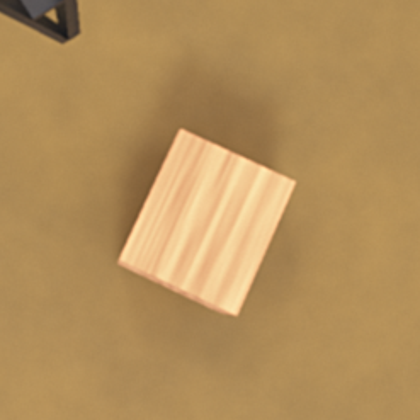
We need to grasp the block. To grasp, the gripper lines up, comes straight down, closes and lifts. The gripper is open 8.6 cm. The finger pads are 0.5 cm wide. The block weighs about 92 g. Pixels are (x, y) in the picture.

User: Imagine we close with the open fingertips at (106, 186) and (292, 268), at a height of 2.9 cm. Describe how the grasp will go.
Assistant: It's held firmly, and lifts cleanly.
